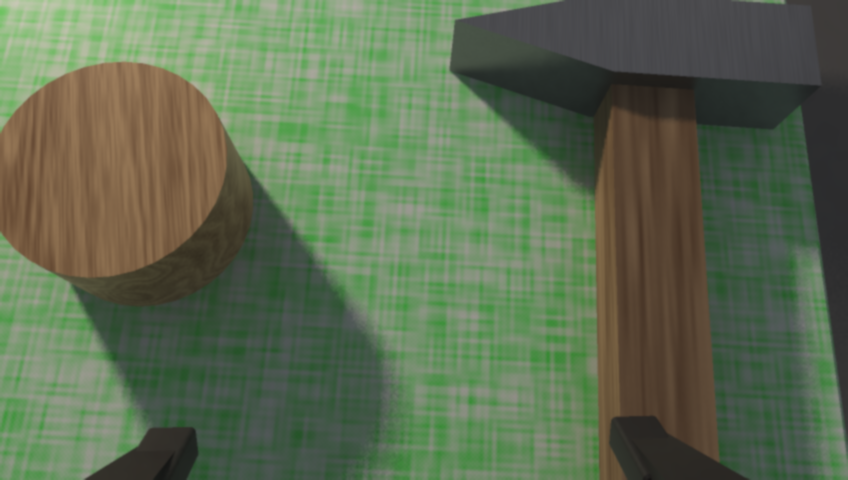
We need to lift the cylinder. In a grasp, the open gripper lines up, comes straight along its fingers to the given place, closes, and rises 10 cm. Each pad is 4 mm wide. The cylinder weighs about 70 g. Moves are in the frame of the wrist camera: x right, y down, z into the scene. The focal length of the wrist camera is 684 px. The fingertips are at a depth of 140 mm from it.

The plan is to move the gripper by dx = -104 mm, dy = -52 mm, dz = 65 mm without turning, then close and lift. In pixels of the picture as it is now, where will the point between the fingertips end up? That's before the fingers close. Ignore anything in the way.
[64, 198]

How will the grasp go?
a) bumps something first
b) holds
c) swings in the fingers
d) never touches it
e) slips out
a

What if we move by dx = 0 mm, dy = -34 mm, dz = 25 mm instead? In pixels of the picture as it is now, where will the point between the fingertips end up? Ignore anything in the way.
[408, 267]

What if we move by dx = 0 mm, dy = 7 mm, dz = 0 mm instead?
[405, 471]

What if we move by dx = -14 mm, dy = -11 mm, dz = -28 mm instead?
[316, 417]
